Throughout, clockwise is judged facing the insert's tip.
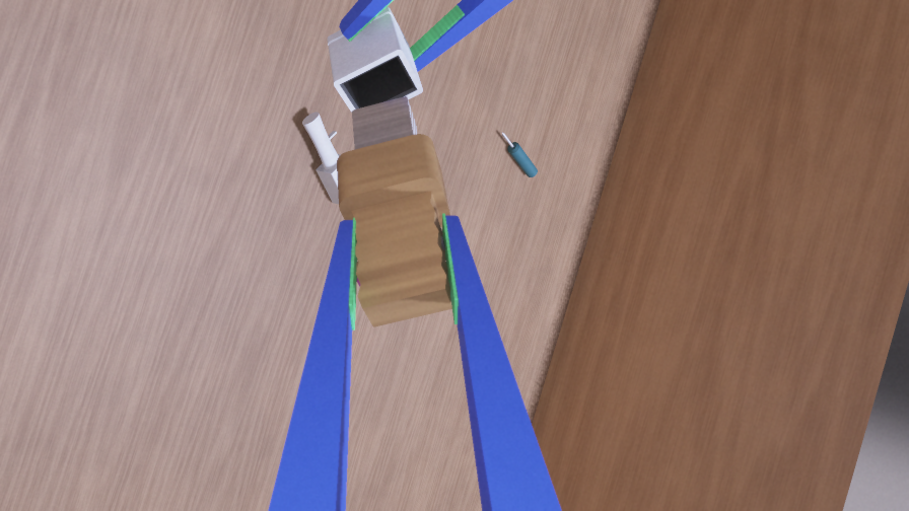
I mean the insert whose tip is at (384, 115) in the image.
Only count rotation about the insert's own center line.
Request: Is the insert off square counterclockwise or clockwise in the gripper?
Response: Clockwise
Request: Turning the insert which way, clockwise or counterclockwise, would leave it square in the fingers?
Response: Counterclockwise
